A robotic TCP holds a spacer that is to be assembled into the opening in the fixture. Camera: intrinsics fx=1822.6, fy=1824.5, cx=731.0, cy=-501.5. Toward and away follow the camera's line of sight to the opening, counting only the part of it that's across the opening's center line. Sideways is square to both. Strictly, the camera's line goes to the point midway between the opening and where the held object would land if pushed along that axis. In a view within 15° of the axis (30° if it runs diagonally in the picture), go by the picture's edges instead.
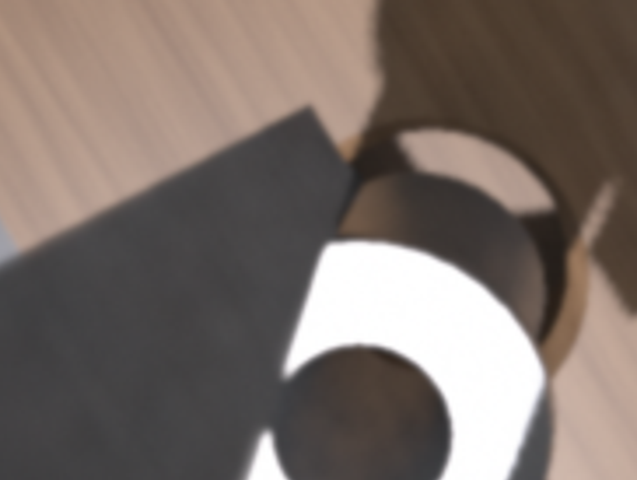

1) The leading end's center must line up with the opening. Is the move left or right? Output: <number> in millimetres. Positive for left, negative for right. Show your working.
Leading end at [422, 291], opening at [429, 275]
Gap along the axis ≈ 2.4 mm
Pushed straight in, it lands at [428, 277]
Its miss has a component of 0.2 px left
Scale that way ≈ 12.26 px/mm
Offset = 0.2 / 12.26 = 0.0 mm
Answer: 0.0
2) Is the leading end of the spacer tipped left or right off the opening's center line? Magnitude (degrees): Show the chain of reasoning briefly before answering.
Leading end at [422, 291]
20 mm back along its center line: [362, 430]
If it were straight, that would be at [362, 430]
The difference has a component of 0.4 px right
At about 14.43 px/mm, that's 0.4 / 14.43 = 0.0 mm
Its tail end leans asin(0.0 / 20) = 0° that way
Answer: 0°
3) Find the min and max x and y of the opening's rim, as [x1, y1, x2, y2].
[293, 142, 565, 409]
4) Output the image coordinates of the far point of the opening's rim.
[376, 398]
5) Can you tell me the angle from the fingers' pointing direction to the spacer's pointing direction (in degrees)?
0
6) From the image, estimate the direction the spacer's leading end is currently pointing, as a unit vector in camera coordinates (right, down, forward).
[0.04, -0.05, 1.00]
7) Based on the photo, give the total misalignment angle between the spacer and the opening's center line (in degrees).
0
